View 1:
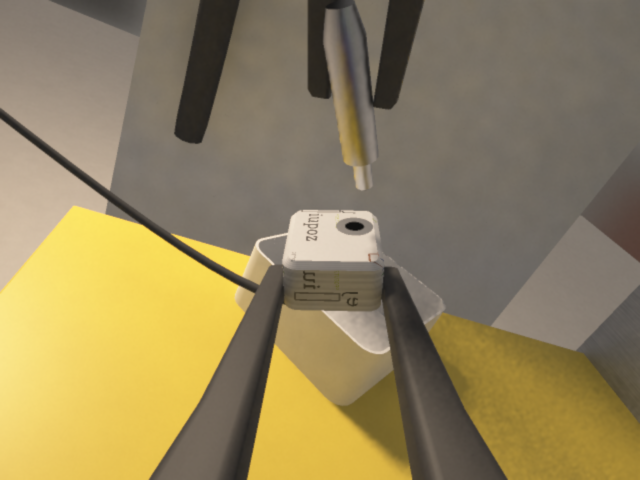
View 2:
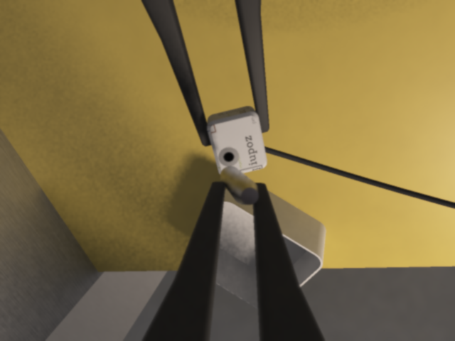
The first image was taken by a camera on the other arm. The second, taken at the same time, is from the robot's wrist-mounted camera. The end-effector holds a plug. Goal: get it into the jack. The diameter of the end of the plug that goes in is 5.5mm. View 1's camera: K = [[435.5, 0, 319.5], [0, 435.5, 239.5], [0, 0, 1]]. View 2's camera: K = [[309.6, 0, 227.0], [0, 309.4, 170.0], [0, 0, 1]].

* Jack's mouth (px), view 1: (354, 226)
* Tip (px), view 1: (364, 186)
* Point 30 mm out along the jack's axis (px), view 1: (358, 131)
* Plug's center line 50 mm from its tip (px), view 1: (341, 12)
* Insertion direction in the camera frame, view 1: [0.00, 0.86, 0.51]
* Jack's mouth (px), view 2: (228, 156)
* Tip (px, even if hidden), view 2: (226, 172)
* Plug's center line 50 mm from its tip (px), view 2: (248, 195)
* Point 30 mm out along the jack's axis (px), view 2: (232, 180)
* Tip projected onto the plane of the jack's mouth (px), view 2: (225, 163)
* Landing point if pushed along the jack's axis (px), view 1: (362, 221)
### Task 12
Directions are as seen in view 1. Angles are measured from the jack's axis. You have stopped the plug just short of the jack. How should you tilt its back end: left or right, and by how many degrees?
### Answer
Right, 8.9°
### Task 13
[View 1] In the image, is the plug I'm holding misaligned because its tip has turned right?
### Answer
Yes
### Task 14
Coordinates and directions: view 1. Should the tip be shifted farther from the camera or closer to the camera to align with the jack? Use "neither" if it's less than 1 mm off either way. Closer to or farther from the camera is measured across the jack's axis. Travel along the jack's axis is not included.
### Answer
Closer
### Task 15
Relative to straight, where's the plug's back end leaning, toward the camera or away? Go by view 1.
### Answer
It's leaning toward the camera.
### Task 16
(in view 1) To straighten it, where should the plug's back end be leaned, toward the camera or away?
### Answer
It should be leaned away from the camera.
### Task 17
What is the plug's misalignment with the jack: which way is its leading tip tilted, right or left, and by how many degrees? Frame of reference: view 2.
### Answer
Left, 8.5 degrees
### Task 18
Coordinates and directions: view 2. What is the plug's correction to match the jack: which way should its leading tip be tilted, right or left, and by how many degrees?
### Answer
Right, 8.5 degrees
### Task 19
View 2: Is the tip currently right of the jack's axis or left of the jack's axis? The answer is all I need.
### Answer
Left
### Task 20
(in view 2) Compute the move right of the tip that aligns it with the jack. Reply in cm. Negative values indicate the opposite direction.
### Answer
0.2
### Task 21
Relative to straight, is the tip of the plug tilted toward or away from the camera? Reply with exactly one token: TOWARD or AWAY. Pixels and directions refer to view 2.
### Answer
AWAY
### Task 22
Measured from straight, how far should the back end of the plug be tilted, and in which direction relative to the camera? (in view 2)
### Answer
13.5°, away from the camera
